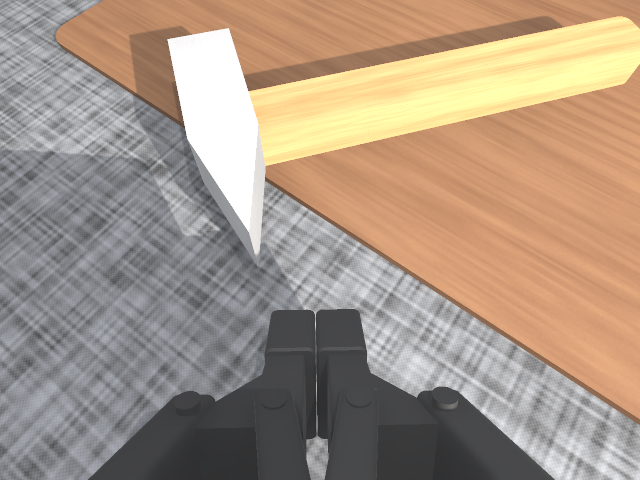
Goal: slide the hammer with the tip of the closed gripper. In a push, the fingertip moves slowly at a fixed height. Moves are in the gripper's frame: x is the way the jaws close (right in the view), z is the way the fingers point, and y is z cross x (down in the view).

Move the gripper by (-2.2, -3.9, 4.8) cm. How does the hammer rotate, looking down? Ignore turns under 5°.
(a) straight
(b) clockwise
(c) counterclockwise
b
